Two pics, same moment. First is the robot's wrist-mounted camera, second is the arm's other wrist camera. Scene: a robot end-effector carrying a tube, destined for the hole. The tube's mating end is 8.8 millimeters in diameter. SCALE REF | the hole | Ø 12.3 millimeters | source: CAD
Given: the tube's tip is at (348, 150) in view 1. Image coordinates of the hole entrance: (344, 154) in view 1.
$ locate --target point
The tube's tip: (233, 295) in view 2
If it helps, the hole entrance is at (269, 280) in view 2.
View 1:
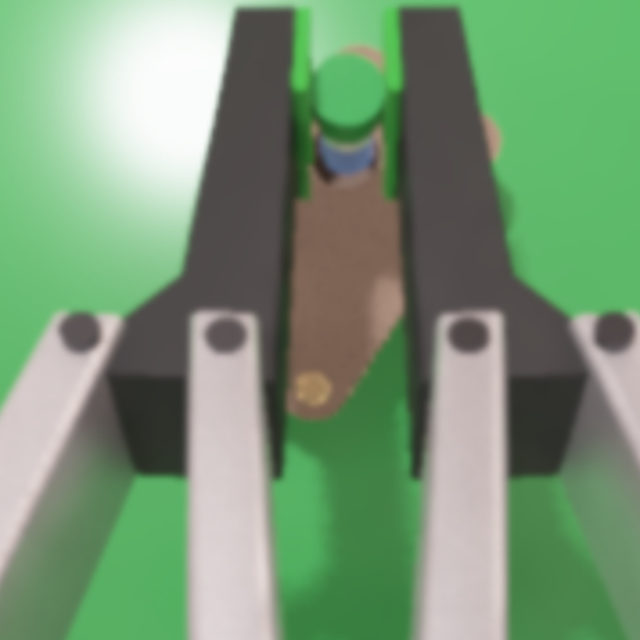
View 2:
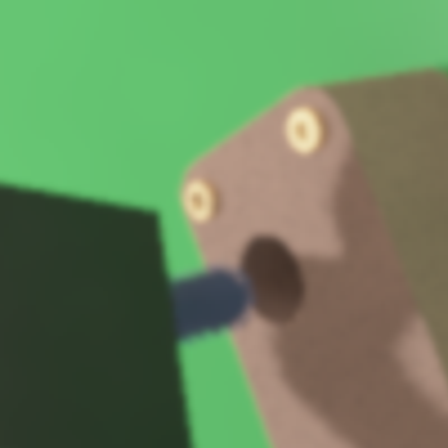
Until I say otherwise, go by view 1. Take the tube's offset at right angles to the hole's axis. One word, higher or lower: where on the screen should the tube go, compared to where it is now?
higher
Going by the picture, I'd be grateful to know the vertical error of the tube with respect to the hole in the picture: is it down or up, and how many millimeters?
Down, 1.4 mm
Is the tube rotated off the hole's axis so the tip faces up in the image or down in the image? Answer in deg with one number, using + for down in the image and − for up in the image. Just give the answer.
0
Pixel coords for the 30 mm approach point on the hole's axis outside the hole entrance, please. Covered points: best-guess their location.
(343, 105)
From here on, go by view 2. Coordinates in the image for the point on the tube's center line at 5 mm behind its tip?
(204, 303)
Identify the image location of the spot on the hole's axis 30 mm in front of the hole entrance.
(85, 329)
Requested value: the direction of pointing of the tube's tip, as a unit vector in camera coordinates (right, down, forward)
[0.83, -0.14, 0.54]
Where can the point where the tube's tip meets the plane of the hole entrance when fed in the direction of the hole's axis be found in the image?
(277, 283)
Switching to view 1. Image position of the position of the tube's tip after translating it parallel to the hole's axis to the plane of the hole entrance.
(348, 161)
